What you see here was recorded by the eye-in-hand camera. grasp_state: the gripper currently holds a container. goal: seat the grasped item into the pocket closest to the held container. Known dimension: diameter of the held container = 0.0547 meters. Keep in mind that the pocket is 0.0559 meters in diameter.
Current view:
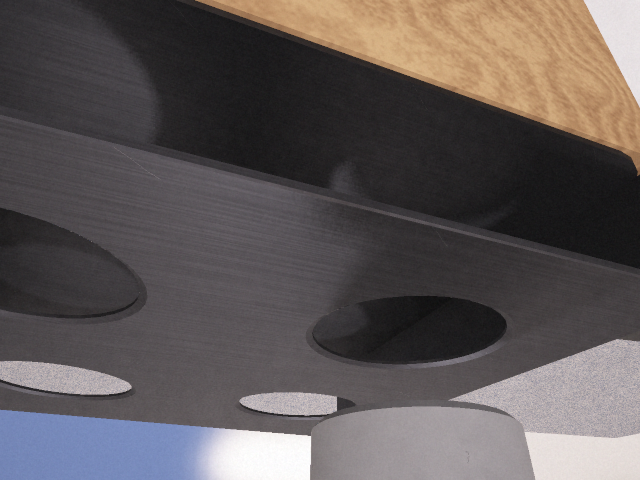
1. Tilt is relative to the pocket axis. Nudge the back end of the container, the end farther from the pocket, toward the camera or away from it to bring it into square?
Away from it
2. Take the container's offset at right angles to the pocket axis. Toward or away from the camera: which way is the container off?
Away from the camera
